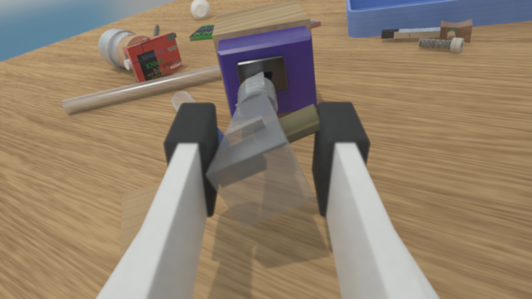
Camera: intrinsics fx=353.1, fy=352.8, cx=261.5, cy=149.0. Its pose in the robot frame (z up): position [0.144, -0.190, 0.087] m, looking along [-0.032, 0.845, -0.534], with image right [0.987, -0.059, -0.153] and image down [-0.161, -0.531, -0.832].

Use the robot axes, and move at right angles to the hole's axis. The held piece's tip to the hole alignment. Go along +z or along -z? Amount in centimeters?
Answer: -z, 0.02 cm
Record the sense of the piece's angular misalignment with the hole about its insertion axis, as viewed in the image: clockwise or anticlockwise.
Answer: anticlockwise
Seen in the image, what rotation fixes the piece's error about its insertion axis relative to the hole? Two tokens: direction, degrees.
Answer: clockwise 16
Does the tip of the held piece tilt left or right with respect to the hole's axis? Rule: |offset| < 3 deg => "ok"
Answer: ok
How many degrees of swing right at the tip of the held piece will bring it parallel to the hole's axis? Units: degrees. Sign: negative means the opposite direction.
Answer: -1
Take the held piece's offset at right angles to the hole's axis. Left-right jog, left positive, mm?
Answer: -3.0 mm
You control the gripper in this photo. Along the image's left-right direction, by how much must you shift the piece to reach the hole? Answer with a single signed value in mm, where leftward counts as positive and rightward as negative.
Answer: -3.0 mm
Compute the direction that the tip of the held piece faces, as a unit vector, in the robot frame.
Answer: [0.02, 1.00, -0.01]
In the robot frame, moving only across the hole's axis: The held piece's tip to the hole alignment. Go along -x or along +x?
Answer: +x
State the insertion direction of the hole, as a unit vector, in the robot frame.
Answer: [0.00, 1.00, 0.00]
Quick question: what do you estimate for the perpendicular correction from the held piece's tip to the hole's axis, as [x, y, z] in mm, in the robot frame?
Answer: [3.0, 0.0, -0.2]
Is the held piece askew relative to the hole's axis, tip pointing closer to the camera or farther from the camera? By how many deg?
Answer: farther, 1 deg
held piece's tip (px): (255,78)
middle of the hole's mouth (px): (262,77)
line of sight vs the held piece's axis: 20 deg
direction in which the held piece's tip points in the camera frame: [-0.04, -0.53, 0.85]
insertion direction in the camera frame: [-0.06, -0.53, 0.84]
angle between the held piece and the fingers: 3 deg
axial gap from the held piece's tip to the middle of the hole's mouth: 0.06 cm
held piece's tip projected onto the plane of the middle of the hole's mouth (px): (255,77)
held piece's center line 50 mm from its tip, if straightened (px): (262,136)
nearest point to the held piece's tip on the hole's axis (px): (262,77)
